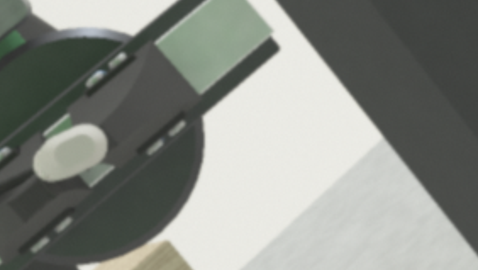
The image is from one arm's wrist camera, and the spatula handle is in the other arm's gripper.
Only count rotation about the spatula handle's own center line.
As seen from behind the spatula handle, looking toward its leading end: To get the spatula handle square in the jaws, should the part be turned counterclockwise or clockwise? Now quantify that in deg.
Clockwise, 16°
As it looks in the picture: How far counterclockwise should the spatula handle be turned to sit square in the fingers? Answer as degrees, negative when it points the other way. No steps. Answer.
16
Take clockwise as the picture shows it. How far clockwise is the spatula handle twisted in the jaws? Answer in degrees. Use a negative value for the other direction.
16
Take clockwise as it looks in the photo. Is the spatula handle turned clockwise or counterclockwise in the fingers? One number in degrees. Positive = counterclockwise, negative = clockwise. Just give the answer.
-16
